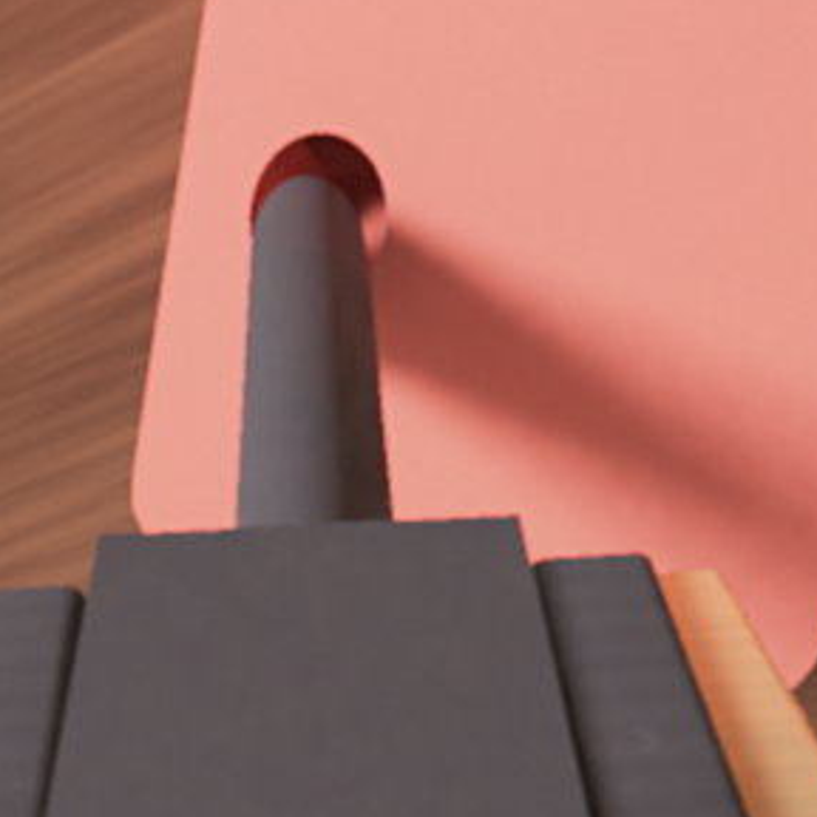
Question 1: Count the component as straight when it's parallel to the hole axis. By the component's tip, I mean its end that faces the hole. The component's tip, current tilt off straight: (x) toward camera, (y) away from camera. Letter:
y
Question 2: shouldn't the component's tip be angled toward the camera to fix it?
yes
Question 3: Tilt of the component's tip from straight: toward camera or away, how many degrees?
Away, 18°
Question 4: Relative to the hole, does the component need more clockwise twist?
Yes.
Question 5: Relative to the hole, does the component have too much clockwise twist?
No.
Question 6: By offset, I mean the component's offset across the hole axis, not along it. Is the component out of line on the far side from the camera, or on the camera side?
On the far side from the camera, 3 mm.
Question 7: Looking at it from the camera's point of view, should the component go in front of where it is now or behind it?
front
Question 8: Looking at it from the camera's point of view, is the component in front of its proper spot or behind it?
behind
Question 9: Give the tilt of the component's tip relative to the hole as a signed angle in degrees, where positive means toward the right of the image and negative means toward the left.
-6°
